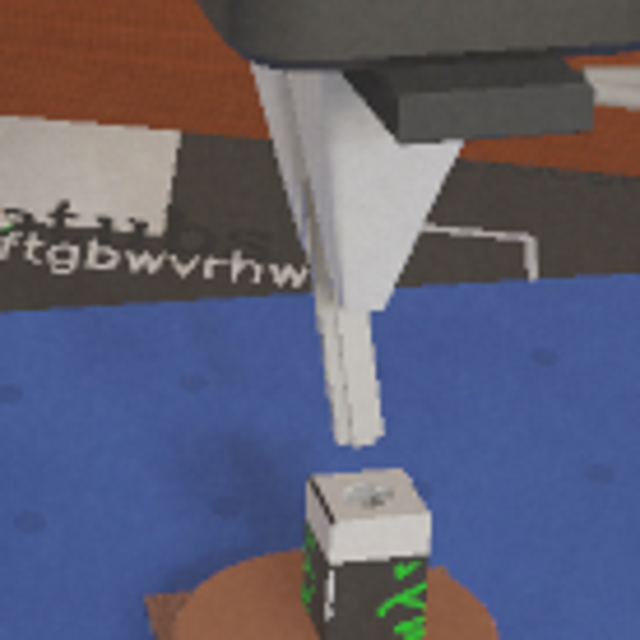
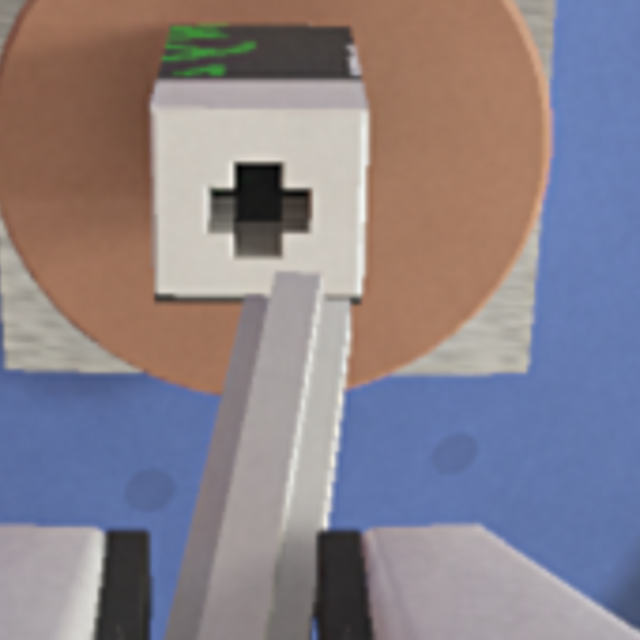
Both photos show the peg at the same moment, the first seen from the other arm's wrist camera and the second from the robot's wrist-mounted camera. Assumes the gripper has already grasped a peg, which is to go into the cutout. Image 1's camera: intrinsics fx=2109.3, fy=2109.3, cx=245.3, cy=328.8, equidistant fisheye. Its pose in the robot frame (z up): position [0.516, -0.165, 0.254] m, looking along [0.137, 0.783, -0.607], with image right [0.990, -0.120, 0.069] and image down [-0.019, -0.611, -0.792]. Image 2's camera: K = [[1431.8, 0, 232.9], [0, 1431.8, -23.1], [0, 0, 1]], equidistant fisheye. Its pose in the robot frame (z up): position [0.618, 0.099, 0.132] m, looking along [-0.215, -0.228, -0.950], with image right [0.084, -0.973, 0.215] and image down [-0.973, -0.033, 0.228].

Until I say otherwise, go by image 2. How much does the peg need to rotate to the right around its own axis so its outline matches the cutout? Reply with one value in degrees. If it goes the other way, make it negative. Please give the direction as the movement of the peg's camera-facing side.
0.0
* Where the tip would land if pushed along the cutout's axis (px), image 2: (294, 245)
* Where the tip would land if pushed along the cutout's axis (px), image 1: (355, 504)
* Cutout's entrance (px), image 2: (258, 211)
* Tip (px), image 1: (358, 437)
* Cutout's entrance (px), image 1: (368, 494)

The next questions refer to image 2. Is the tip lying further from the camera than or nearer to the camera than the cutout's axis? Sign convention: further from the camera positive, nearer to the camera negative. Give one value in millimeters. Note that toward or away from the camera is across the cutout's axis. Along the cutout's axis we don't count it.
2.8

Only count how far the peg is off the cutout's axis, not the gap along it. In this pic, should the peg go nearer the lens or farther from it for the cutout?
Nearer
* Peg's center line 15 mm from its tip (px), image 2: (272, 458)
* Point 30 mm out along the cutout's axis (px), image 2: (254, 420)
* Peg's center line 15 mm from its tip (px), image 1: (346, 345)
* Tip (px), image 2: (297, 315)
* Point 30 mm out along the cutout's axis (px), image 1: (376, 318)

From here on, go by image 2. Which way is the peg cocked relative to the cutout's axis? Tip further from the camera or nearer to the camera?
Nearer

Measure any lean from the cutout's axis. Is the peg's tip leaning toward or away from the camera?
It's leaning toward the camera.

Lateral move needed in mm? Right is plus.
-2.7 mm

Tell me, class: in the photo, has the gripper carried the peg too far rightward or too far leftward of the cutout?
It has carried it too far rightward.
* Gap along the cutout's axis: 11.7 mm

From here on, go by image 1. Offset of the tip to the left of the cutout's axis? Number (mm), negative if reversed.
1.9

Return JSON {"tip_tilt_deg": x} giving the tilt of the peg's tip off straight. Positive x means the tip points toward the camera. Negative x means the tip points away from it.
{"tip_tilt_deg": 4.0}

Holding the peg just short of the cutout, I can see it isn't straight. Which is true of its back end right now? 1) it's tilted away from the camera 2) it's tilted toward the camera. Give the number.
1

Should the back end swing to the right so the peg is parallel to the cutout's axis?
Yes

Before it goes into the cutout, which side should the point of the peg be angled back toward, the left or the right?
It should be angled back toward the left.
